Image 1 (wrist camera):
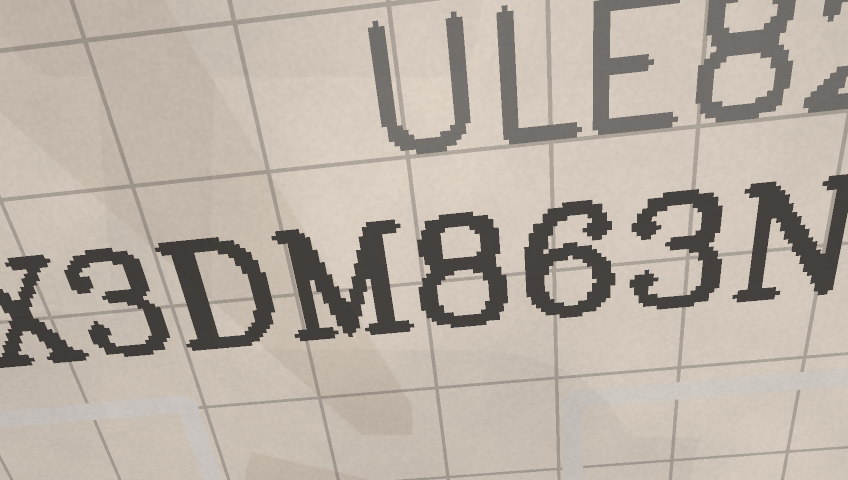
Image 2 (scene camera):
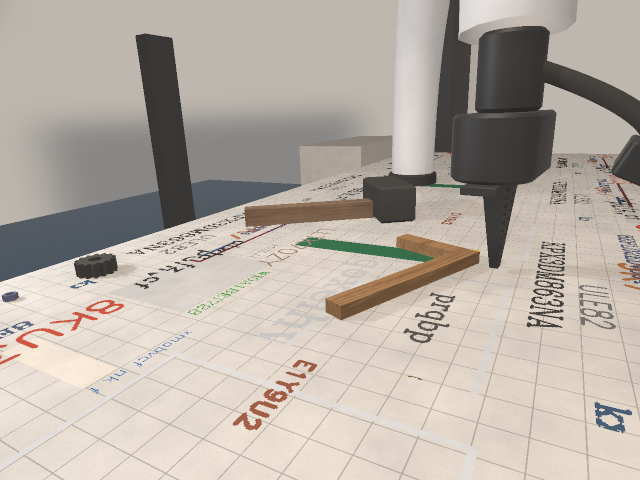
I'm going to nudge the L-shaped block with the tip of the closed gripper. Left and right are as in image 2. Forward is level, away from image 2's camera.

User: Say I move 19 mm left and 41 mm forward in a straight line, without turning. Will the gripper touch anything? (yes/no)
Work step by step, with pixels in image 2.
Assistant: Path of the gripper's tip: [494, 266] to [457, 252]
Height above the table: 6 mm to 6 mm
After 19 mm, a finger hits the L-shaped block at [476, 252].
Answer: yes
